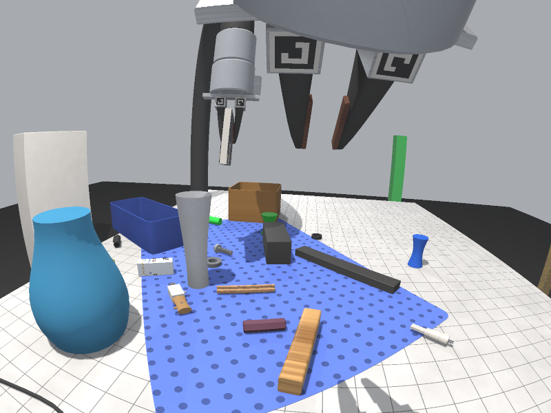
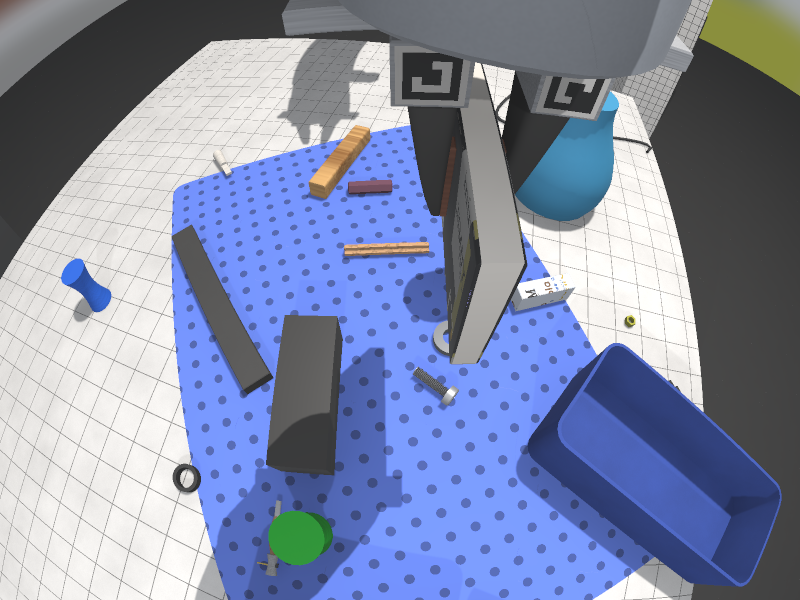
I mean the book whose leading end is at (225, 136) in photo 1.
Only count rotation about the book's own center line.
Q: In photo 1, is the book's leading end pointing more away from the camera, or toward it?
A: toward
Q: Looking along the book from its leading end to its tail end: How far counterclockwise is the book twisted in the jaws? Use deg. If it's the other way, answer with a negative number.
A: -2
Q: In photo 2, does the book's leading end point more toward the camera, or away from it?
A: away
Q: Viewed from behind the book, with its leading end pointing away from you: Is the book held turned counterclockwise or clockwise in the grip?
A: counterclockwise
